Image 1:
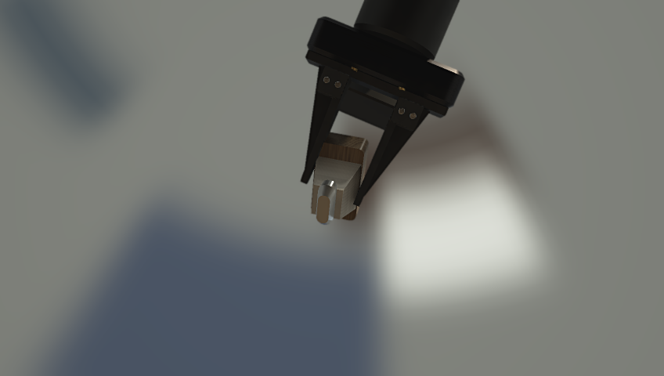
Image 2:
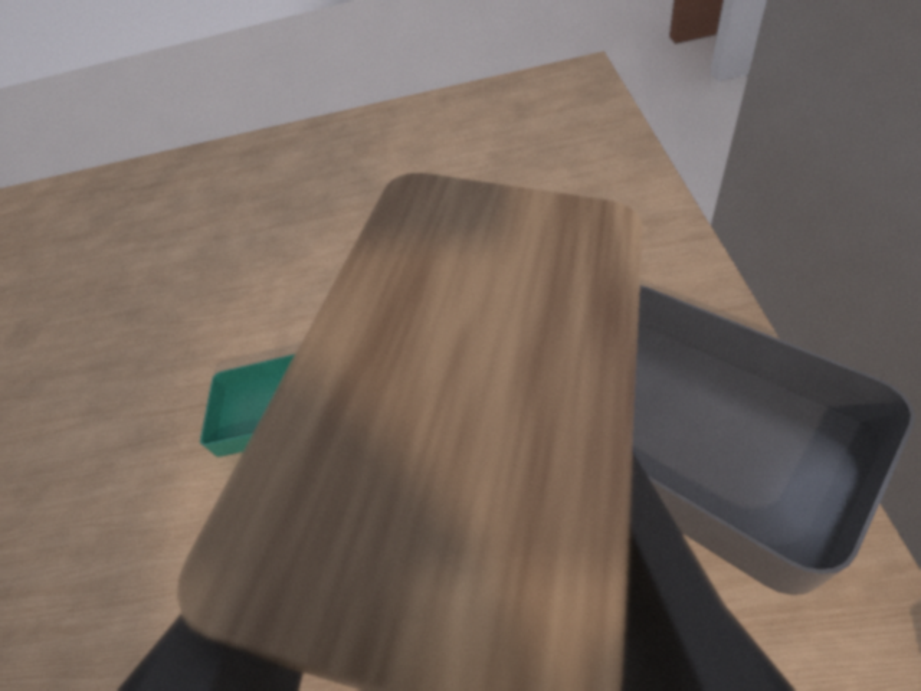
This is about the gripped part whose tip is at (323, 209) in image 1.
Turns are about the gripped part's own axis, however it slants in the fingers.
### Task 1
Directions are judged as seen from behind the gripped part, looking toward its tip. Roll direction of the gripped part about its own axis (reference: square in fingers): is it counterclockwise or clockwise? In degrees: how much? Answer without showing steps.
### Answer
Clockwise, 14°
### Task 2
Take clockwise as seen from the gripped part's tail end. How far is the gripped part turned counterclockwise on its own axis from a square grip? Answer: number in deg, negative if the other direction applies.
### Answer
-14
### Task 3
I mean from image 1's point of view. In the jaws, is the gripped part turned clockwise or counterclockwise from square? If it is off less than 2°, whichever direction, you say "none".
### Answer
Counterclockwise
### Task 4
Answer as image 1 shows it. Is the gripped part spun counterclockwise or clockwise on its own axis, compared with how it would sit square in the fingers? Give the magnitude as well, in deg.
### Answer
Counterclockwise, 14°
